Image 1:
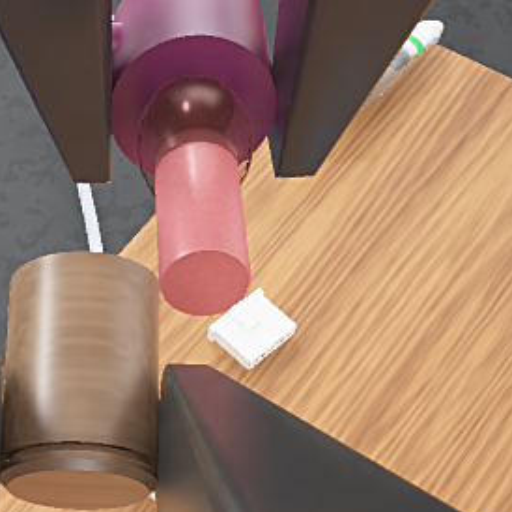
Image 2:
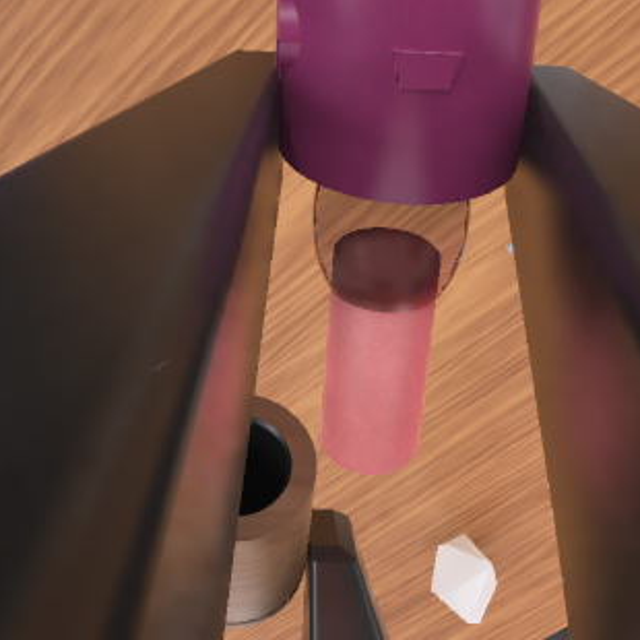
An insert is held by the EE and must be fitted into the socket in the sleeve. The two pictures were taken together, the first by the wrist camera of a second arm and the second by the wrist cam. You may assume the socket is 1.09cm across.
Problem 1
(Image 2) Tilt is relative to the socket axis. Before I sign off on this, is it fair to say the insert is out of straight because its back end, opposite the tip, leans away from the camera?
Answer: Yes
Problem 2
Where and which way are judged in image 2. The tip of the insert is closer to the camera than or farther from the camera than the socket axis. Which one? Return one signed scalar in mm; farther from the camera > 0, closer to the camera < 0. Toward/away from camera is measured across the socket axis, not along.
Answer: +3
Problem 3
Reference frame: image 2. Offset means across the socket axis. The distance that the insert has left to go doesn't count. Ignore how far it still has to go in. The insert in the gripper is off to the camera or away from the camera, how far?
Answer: Away from the camera, 3 mm.
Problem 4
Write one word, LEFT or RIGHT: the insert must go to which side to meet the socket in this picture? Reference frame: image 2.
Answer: LEFT
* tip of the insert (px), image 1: (205, 284)
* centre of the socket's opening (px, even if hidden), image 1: (84, 287)
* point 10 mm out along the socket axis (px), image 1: (87, 210)
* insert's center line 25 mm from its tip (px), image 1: (195, 155)
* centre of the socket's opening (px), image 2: (236, 464)
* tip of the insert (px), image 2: (368, 442)
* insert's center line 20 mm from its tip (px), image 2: (384, 282)
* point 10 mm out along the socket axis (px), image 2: (237, 416)
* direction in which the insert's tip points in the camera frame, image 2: [-0.07, 0.90, 0.43]
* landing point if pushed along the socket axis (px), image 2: (366, 451)
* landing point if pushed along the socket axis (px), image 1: (205, 299)
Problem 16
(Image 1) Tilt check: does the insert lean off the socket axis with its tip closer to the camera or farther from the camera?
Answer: closer
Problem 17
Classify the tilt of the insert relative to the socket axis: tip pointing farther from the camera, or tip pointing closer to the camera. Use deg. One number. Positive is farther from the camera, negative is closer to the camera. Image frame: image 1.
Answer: -21
